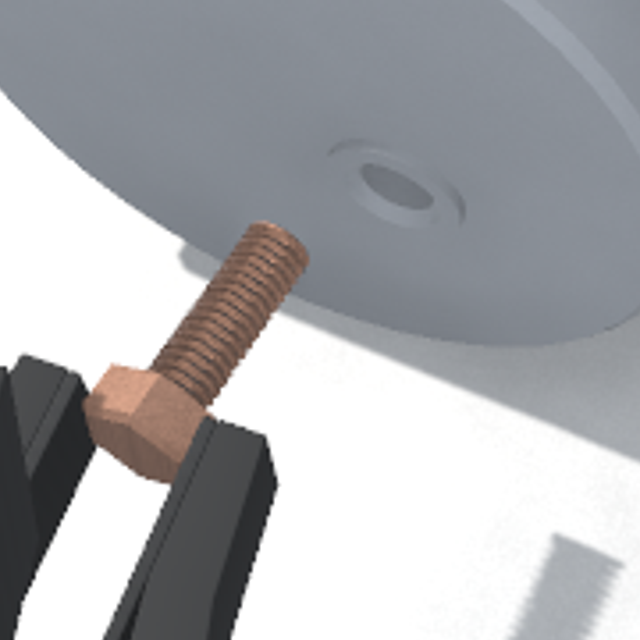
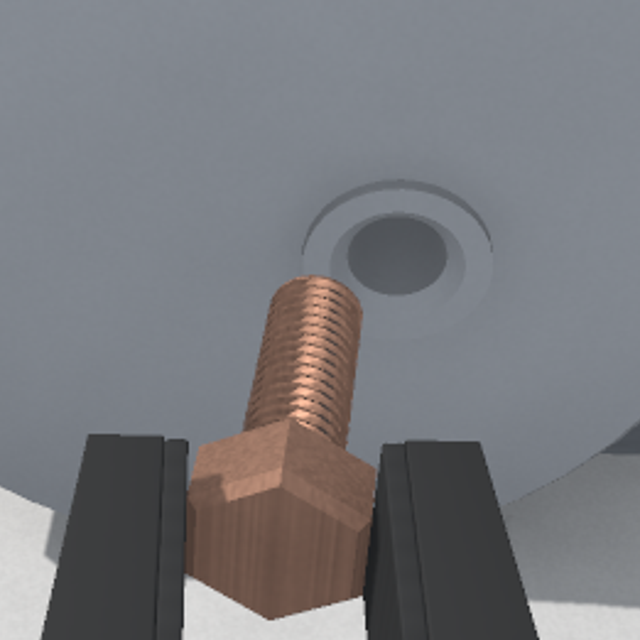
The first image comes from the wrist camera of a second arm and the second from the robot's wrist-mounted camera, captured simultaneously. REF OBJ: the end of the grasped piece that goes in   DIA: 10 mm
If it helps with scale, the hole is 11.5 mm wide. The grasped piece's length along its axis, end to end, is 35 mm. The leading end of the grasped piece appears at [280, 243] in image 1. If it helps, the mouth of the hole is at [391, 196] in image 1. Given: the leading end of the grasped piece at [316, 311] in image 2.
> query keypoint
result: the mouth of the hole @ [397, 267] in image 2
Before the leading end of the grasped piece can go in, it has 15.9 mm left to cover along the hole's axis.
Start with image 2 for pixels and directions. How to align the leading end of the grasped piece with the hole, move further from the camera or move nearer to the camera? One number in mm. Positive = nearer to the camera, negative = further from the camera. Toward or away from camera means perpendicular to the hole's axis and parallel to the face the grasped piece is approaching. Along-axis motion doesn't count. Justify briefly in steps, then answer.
Image 2: tip at [316, 311], hole at [397, 267]
Image 1: tip at [280, 243], hole at [391, 196]
Let g be the gap along the axis, d the offset away from image 2's camera, and s the offset to the right in image 2
s ≈ -8.9 mm
In image 2 it looks 4.3 mm out along the axis: 0.61 g + 0.79 d + 0.03 s = 4.3
In image 1 it looks 12.7 mm out along the axis: 0.9 g + 0.42 d - 0.14 s = 12.7
Solving: g = 15.7 mm, d = -6.3 mm
Final answer: -6.3

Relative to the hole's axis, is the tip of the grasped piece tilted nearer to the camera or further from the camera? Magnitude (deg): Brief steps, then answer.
Tip at [316, 311]
30 mm back along its center line: [281, 513]
If it were straight, that would be at [308, 529]
The difference has a component of 15.0 px nearer to the camera
At about 7.96 px/mm, that's 15.0 / 7.96 = 1.9 mm
Its back end leans asin(1.9 / 30) = 4° that way, so its tip points further from the camera
Final answer: Further, 4°

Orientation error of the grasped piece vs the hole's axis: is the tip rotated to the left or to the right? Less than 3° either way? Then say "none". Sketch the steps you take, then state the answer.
Tip at [316, 311]
30 mm back along its center line: [281, 513]
If it were straight, that would be at [308, 529]
The difference has a component of 26.8 px to the left
At about 11.41 px/mm, that's 26.8 / 11.41 = 2.3 mm
Its back end leans asin(2.3 / 30) = 4° that way, so its tip points to the right
Final answer: Right
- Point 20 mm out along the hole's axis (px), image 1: [330, 312]
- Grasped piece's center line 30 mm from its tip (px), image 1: [156, 419]
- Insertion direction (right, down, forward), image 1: [0.37, -0.76, 0.53]
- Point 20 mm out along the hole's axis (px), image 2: [401, 385]
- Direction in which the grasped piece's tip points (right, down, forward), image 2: [0.12, -0.51, 0.85]
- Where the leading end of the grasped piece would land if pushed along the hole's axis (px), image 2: [319, 221]
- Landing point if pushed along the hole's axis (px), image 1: [330, 153]
